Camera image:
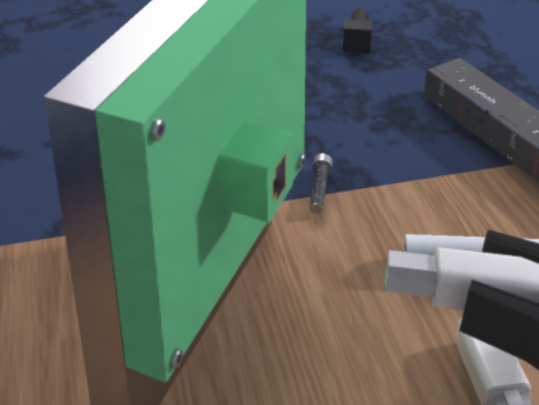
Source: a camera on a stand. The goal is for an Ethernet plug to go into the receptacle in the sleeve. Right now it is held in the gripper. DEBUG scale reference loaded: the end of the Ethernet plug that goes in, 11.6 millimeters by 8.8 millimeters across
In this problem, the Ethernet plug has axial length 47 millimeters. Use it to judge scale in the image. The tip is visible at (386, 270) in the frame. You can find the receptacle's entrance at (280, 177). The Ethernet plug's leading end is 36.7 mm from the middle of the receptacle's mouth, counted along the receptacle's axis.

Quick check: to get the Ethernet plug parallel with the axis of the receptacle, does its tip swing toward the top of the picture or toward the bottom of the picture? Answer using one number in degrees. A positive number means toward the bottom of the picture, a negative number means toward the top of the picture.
-9.7
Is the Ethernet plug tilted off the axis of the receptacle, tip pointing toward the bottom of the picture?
Yes
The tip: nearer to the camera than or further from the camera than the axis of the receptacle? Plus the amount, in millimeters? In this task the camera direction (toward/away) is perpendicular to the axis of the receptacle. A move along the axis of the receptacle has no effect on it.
17.5 mm further
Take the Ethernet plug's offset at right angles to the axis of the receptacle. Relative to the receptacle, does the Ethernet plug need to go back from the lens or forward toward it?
Forward toward the lens, 17.5 mm.
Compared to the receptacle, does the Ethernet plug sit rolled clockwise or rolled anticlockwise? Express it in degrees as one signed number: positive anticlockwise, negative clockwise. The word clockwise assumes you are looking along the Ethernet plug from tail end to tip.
1.9
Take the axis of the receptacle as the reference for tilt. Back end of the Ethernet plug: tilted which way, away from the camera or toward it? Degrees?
Away from the camera, 14.5°
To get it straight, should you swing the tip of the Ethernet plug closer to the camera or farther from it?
farther
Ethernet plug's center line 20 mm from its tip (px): (450, 278)
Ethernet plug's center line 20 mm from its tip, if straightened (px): (449, 290)
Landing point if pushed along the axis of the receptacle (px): (280, 237)
